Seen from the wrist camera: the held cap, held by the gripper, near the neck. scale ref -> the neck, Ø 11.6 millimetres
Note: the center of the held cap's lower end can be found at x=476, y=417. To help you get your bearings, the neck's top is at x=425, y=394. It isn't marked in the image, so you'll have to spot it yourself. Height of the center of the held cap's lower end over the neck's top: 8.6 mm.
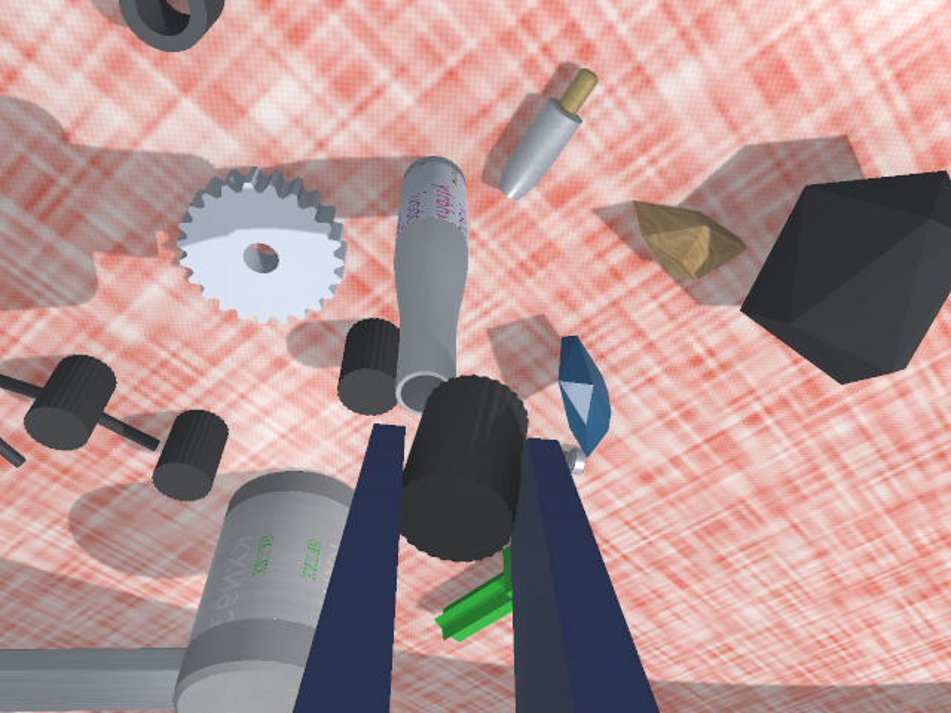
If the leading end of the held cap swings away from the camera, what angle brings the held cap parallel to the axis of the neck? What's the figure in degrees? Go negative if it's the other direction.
-5
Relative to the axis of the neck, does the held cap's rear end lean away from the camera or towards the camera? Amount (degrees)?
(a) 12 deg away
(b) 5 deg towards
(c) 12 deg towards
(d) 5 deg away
b
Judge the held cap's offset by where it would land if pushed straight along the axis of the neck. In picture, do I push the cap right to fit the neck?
No
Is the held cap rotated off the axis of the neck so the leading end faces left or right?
right
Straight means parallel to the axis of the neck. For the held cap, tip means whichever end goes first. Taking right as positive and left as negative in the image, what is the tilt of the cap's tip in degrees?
10°
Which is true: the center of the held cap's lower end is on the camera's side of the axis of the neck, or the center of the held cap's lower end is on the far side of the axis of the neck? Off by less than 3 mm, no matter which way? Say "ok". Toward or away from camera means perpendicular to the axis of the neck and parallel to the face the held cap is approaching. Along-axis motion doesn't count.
ok
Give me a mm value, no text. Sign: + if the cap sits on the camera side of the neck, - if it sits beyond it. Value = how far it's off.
2.0
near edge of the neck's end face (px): x=425, y=370
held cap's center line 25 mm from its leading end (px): x=452, y=519
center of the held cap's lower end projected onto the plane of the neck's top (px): x=475, y=386
